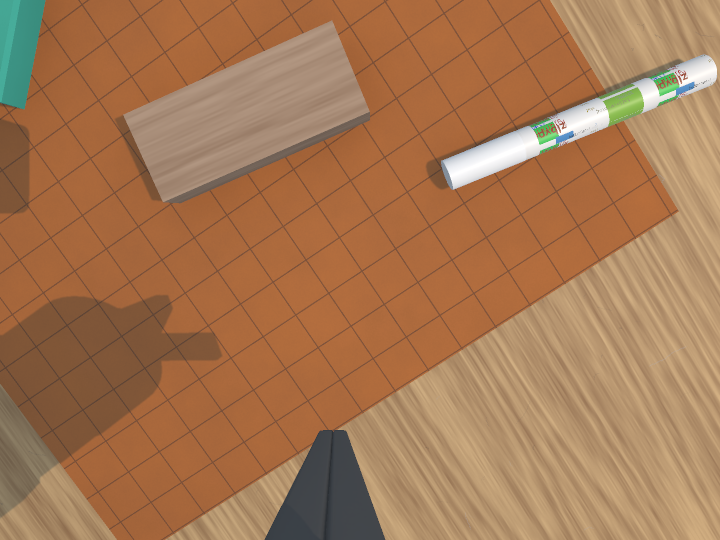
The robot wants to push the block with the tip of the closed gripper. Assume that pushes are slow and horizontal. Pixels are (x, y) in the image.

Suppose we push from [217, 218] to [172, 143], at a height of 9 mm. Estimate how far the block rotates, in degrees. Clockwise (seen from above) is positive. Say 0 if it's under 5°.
24
